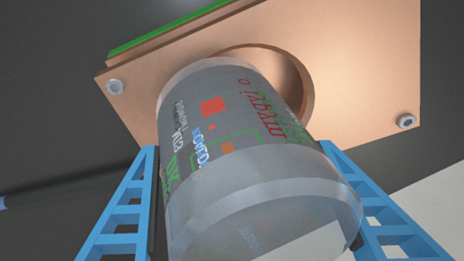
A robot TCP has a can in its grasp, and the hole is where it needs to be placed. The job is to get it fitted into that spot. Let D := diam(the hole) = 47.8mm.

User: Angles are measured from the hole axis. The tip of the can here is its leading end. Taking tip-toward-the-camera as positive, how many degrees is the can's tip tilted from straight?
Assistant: 7 degrees
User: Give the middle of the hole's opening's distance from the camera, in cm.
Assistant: 10.3 cm
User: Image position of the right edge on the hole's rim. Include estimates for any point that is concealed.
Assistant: (309, 92)
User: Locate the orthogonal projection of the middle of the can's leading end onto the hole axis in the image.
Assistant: (246, 116)
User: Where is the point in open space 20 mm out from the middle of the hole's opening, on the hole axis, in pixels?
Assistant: (257, 144)
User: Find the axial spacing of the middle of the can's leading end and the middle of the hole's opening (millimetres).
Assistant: 3.7
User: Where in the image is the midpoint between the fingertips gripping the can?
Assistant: (235, 147)
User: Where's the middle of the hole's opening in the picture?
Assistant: (244, 111)
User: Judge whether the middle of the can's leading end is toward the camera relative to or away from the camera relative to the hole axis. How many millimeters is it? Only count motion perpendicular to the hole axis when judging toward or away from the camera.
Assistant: 7.9 mm toward
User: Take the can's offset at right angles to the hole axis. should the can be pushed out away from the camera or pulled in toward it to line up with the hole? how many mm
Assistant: pushed out away from the camera, 7.9 mm
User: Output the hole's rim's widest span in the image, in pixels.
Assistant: 131
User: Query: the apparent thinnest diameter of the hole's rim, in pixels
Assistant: 108
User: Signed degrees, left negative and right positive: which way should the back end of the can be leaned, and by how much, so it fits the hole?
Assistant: -5°
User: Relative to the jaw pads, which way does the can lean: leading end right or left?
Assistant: left
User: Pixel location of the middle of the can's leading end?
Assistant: (213, 107)
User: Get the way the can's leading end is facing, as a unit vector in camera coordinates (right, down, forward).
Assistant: [-0.14, -0.58, 0.80]
